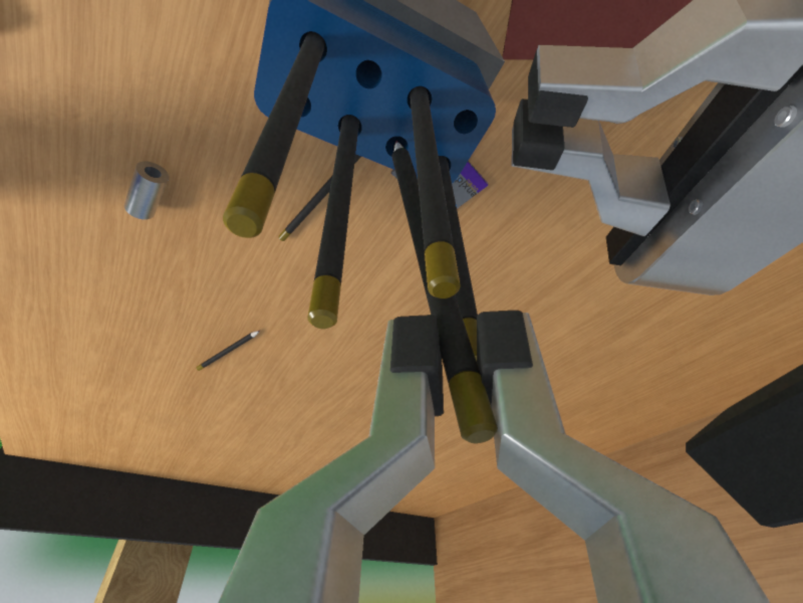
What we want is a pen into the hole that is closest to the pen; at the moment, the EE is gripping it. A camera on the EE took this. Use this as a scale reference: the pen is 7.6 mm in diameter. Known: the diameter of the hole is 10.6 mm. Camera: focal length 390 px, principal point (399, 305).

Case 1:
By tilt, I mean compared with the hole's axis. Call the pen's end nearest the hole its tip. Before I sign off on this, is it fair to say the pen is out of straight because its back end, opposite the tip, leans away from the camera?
No
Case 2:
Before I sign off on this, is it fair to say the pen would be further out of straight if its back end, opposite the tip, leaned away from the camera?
No
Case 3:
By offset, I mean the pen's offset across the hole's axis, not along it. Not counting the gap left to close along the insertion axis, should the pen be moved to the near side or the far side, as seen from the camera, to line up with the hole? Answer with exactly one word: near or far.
far
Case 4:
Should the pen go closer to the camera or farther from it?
Farther
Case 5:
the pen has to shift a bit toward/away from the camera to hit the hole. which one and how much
away, 3.3 mm
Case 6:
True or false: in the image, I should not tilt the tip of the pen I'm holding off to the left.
True
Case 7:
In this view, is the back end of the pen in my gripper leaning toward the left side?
No
